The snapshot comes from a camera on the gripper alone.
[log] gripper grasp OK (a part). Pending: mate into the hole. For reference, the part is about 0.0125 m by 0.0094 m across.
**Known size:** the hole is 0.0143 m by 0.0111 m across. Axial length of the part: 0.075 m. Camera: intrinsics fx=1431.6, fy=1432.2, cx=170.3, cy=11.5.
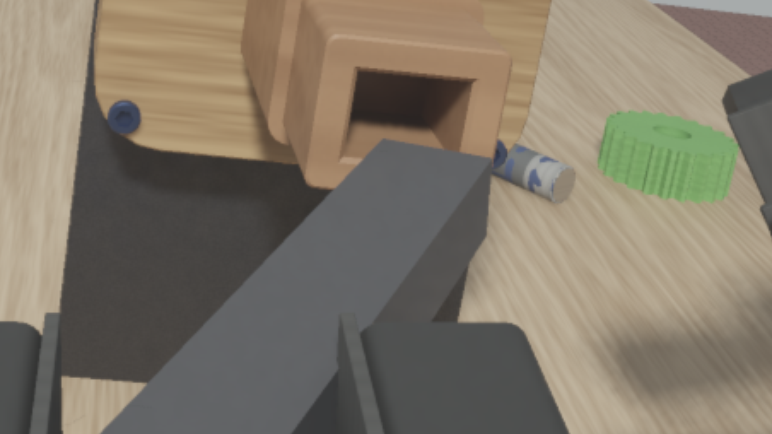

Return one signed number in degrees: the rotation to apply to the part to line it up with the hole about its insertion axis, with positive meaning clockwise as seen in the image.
6

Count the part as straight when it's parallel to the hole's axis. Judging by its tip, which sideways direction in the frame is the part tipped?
Right

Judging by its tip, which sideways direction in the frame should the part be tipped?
Left

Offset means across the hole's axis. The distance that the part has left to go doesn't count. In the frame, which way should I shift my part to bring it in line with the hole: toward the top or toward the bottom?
top

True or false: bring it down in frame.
False

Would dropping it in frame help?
No
